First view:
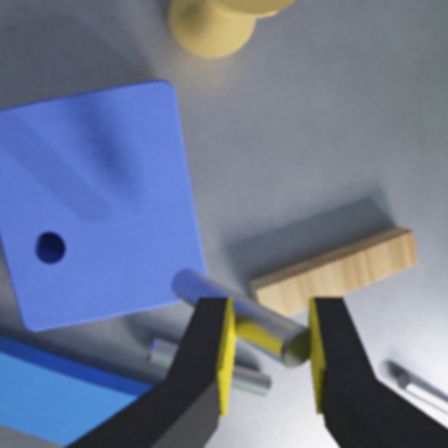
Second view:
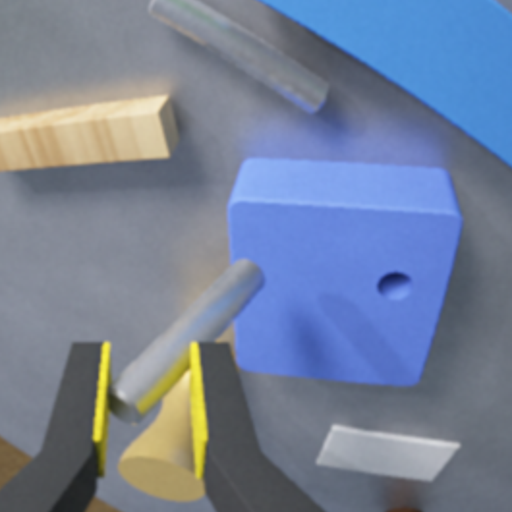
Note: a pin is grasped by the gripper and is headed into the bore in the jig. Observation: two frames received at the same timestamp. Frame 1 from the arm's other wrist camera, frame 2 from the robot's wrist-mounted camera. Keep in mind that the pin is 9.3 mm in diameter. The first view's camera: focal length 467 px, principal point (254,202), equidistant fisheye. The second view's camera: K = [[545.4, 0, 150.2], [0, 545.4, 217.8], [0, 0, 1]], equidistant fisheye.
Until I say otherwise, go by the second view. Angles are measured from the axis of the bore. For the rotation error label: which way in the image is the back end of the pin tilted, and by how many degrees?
Left, 18.8°

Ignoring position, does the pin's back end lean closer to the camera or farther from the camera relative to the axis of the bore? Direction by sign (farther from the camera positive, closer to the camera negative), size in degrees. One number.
-5.4

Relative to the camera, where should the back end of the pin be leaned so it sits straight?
Away from the camera

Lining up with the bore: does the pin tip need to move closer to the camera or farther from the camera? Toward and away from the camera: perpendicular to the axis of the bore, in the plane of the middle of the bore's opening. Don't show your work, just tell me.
Farther

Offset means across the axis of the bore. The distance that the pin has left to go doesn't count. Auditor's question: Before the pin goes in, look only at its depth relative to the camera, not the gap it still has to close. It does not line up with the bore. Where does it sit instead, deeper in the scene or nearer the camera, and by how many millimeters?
Nearer the camera, 15 mm

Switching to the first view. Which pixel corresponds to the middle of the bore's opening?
(49,248)

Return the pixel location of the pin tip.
(184,283)

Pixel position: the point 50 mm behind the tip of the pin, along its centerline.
(300,349)

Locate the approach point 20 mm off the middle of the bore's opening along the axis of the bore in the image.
(38,263)

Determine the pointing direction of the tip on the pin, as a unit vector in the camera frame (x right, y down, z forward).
[-0.58, -0.13, 0.81]

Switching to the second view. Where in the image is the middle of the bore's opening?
(395,286)

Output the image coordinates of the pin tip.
(250,273)

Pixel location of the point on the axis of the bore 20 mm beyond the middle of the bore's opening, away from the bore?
(396,339)

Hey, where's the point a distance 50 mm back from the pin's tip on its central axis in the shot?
(119,408)

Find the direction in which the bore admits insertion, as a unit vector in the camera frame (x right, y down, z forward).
[0.30, -0.57, 0.76]

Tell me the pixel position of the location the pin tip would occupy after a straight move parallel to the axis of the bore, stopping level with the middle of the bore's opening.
(260,234)

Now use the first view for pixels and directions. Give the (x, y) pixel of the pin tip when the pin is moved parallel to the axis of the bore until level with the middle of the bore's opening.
(178,269)

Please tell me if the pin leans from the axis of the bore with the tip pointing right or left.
Left

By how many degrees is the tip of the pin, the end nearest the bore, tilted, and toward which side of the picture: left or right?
19.4° to the left

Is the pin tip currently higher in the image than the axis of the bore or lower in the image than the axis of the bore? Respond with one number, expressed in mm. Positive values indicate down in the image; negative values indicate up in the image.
8
